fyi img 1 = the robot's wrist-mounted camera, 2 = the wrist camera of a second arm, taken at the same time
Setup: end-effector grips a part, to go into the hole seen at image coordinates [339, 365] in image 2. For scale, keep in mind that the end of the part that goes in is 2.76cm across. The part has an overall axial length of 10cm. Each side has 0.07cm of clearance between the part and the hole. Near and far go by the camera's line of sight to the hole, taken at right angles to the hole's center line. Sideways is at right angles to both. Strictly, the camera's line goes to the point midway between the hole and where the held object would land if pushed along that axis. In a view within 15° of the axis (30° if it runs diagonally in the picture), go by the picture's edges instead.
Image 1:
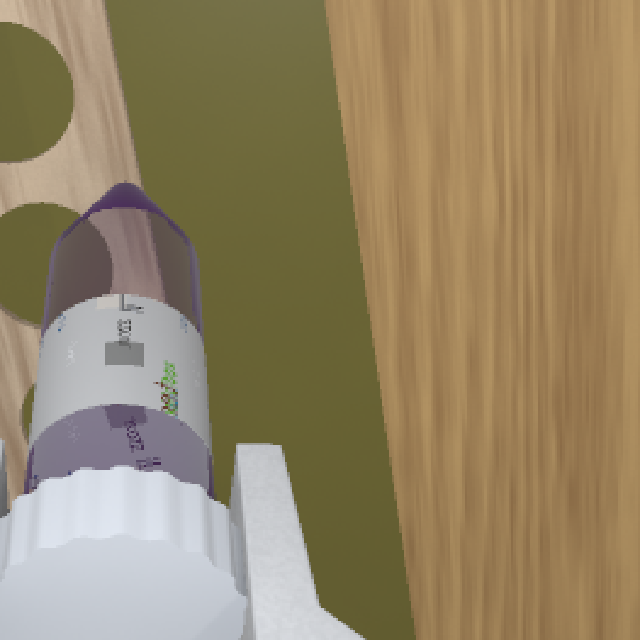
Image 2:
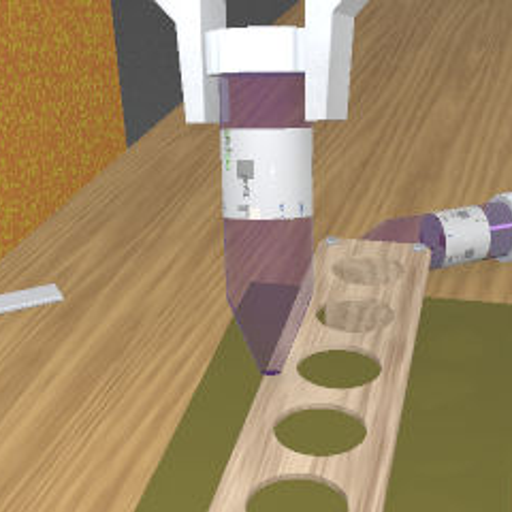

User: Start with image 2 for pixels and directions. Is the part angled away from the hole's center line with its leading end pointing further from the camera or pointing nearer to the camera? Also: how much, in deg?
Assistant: 18° nearer
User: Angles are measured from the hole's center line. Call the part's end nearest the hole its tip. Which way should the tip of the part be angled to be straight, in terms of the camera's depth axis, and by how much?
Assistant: Away from the camera, 18°
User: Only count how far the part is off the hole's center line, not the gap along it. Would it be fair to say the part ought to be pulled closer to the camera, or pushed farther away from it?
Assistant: pushed
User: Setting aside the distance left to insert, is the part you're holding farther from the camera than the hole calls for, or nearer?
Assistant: Nearer
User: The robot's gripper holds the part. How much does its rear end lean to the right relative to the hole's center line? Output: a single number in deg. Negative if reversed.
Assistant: -1
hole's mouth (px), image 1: [45, 267]
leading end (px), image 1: [125, 196]
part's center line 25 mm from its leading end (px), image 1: [124, 270]
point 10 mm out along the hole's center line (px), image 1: [35, 284]
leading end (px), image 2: [270, 372]
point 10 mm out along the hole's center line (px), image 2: [340, 339]
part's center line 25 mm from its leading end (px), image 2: [269, 296]
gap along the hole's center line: 3 mm
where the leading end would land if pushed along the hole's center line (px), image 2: [270, 380]
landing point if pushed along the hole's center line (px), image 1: [127, 191]
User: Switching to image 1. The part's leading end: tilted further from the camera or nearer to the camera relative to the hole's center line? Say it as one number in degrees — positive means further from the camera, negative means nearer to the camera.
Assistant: -11
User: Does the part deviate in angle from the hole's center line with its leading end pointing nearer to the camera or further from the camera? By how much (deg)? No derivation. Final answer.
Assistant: 11° nearer
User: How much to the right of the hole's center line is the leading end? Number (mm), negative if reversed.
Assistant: 7
